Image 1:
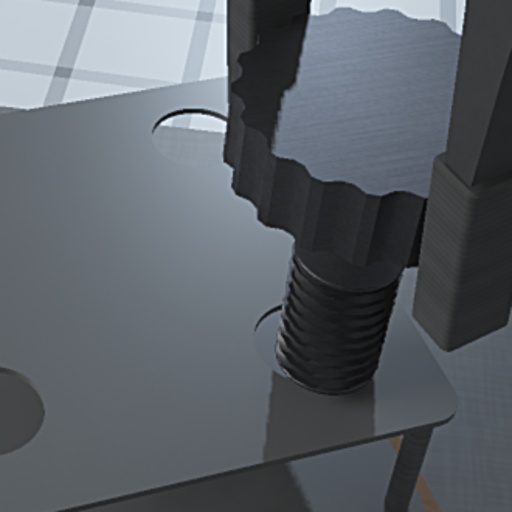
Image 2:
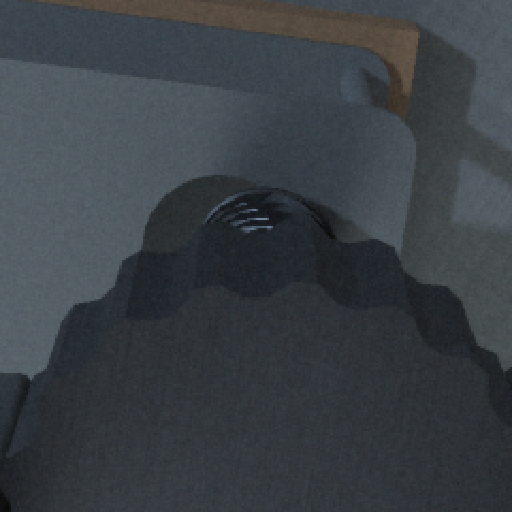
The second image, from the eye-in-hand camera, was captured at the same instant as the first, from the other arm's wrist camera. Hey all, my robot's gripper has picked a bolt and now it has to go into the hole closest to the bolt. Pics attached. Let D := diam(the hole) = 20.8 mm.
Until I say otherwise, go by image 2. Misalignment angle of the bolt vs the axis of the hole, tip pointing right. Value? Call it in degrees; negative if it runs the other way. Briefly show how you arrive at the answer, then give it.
Tip at (265,254)
50 mm back along its center line: (269,459)
If it were straight, that would be at (269,459)
The difference has a component of 0.0 px left
At about 10.43 px/mm, that's 0.0 / 10.43 = 0.0 mm
Its rear end leans asin(0.0 / 50) = 0° that way
Answer: 0
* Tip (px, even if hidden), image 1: (325,357)
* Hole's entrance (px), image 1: (307,341)
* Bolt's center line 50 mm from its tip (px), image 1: (369,160)
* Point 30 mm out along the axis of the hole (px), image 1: (329,231)
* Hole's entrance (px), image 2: (219,249)
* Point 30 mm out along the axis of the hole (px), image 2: (212,353)
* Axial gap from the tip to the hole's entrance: 1.9 mm
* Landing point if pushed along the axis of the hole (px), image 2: (265,249)
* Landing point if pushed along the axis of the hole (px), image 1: (324,363)
